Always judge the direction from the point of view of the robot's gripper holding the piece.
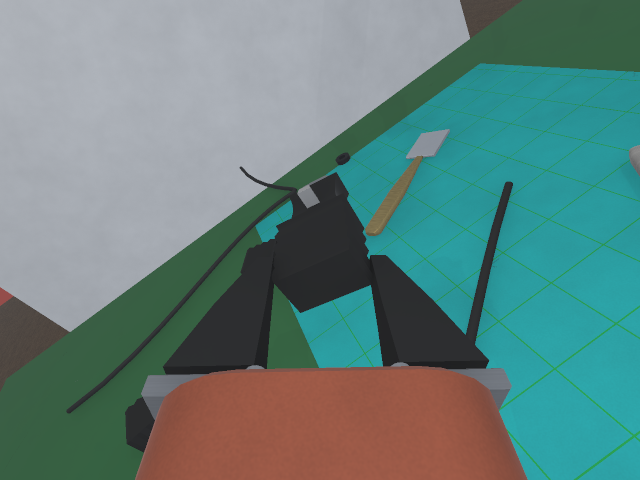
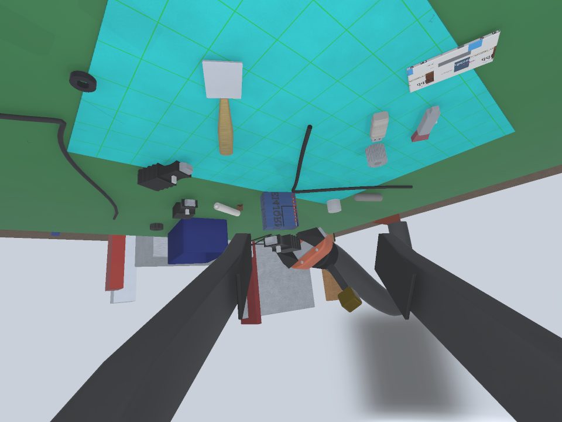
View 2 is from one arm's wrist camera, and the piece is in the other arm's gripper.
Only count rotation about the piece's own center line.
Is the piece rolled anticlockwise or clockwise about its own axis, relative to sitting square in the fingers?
anticlockwise
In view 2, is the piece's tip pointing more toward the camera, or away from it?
toward
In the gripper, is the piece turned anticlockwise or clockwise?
anticlockwise
